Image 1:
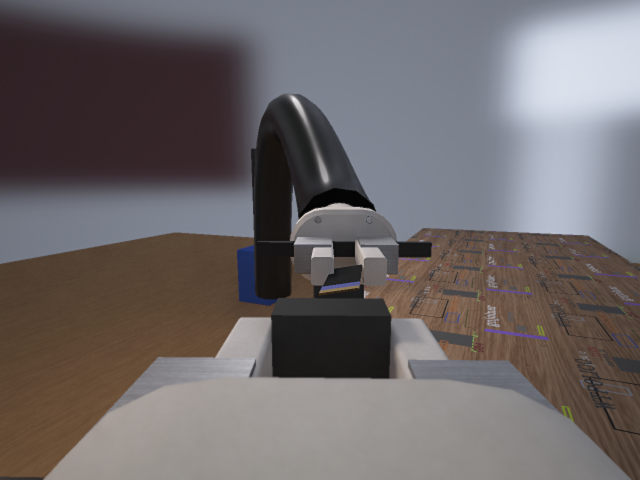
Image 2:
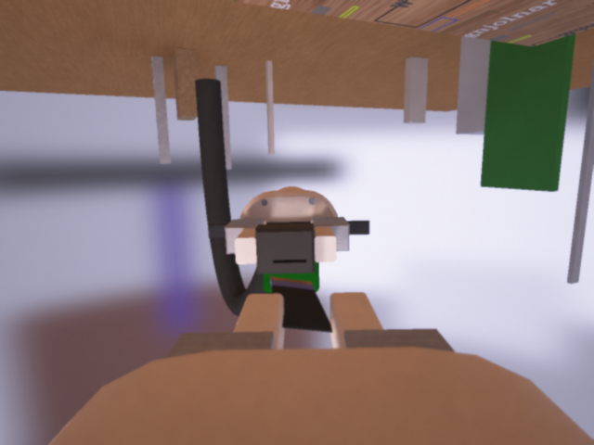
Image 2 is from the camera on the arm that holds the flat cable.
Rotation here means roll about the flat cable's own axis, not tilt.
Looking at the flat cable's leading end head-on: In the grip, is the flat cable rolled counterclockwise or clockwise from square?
Counterclockwise

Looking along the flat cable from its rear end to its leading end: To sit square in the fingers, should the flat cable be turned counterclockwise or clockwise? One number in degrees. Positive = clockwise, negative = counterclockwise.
-11

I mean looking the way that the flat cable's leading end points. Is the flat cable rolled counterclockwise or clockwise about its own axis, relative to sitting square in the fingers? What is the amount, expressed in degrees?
11 degrees clockwise
